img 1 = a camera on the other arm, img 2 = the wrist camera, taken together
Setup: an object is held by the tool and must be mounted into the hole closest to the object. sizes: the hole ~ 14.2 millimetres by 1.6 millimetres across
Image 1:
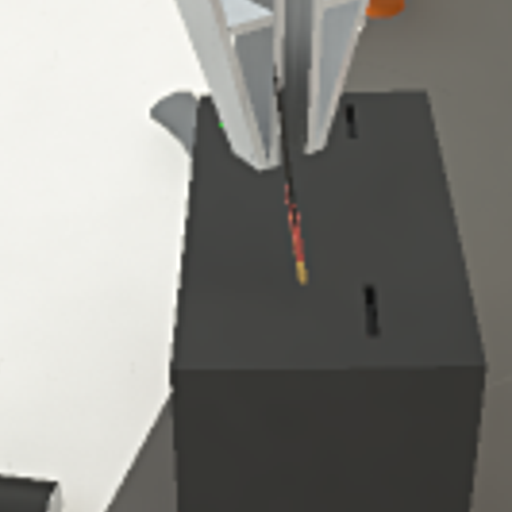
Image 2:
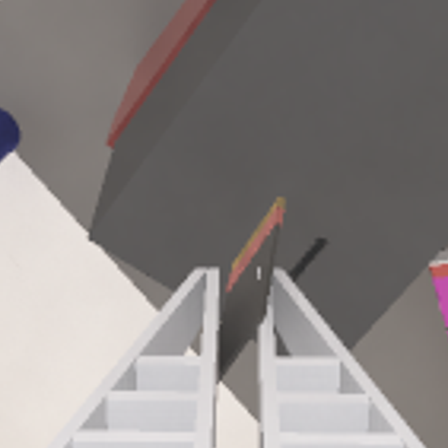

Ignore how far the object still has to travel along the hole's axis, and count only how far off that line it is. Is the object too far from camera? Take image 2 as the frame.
No
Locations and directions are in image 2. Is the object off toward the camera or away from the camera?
toward the camera
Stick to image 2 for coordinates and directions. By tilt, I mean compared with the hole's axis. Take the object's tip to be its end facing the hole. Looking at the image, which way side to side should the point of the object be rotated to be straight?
Left
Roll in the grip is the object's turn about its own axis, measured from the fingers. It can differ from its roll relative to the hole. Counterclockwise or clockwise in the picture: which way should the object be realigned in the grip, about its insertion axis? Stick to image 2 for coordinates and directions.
counterclockwise
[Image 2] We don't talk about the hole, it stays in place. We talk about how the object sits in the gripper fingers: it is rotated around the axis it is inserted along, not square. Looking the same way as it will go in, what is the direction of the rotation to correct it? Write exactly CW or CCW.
CCW
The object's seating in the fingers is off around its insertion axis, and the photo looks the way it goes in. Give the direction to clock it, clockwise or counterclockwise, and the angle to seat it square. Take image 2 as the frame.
counterclockwise, 31°
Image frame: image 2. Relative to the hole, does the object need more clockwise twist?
Yes.
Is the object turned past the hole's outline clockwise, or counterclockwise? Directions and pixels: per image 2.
counterclockwise
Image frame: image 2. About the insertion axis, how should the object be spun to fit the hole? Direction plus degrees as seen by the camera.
CW 4°
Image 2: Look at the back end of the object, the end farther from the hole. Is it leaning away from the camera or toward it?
Toward it
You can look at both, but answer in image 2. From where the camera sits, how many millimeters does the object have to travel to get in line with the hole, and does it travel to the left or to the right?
6 mm, to the right
